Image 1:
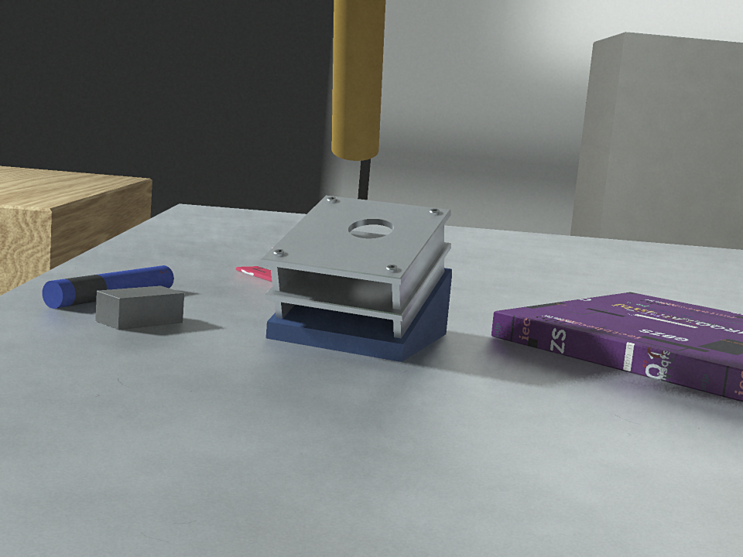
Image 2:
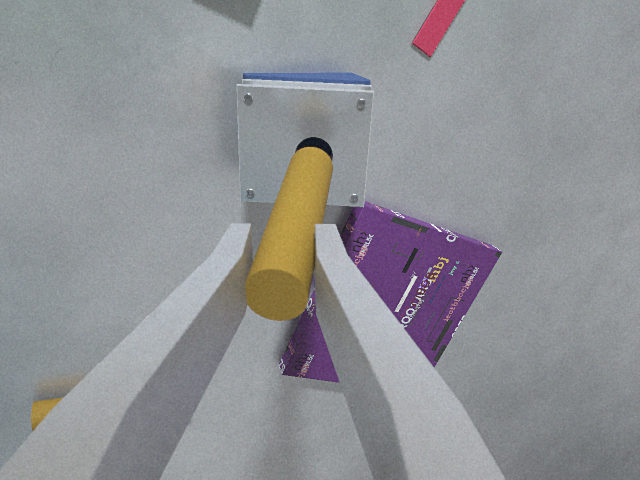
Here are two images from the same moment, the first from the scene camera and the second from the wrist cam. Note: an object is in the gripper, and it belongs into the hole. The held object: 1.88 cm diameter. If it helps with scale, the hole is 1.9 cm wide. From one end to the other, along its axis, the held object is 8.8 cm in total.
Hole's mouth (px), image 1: [371, 228]
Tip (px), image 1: [355, 149]
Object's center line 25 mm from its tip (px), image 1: [357, 91]
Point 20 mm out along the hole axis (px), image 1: [368, 183]
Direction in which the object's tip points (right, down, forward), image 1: [-0.03, 0.82, 0.57]
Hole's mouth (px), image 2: [313, 155]
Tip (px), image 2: [311, 167]
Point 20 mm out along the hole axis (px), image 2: [312, 168]
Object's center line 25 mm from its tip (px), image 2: [303, 194]
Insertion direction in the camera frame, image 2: [0.02, -0.45, 0.89]
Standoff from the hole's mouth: 34.1 mm
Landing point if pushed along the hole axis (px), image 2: [314, 145]
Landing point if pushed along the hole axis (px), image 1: [359, 227]
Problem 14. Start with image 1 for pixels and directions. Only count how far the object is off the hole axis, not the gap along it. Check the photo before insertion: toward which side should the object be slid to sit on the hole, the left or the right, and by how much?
The right, 4.7 mm
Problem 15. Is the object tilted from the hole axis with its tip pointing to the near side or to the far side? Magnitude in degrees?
6 degrees to the far side
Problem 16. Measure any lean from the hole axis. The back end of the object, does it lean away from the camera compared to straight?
No
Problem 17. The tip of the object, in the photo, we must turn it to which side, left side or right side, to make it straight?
right
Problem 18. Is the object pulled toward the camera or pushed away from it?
pushed
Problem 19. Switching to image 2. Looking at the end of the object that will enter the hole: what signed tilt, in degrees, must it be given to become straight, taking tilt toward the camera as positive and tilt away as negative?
-7°
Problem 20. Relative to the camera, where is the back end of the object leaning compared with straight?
Away from the camera
